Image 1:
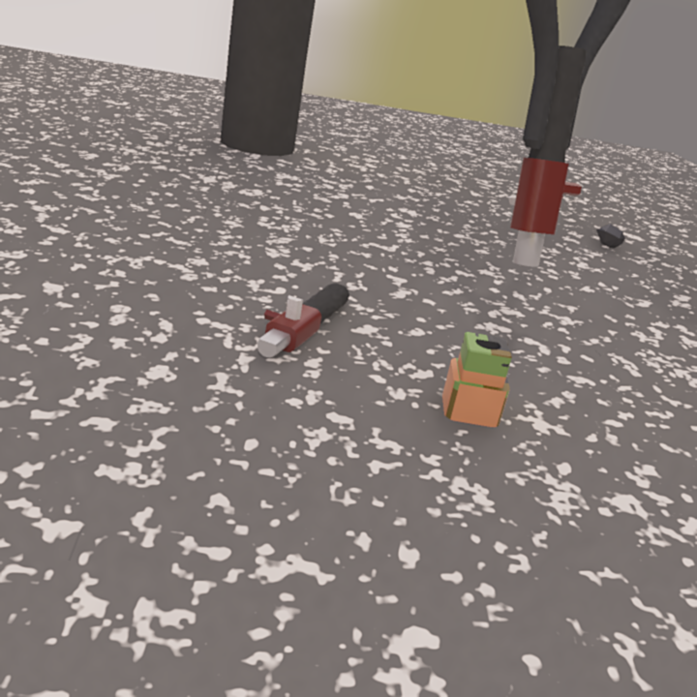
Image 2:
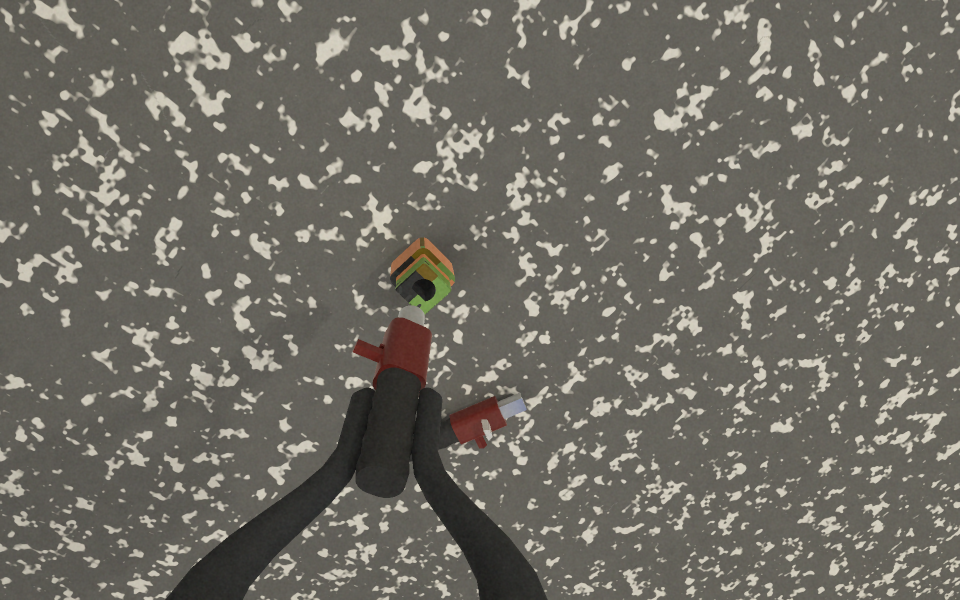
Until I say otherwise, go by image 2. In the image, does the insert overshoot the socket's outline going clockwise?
No.

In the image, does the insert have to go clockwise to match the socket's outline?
Yes.

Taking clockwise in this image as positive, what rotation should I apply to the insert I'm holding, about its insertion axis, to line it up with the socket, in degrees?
+20°

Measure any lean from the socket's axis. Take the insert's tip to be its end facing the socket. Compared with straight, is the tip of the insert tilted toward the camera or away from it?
The tip is tilted 9° toward the camera.

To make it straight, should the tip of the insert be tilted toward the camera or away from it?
The tip should be tilted 9° away from the camera.

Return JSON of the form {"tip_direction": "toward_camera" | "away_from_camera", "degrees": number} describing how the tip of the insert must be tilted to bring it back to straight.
{"tip_direction": "away_from_camera", "degrees": 9}

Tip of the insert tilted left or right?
Right

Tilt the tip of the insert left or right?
Left

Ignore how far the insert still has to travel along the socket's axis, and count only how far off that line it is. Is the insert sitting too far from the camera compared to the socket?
No

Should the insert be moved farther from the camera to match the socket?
Yes

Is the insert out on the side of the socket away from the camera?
No

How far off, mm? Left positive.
3.8 mm

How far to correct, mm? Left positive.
-3.8 mm
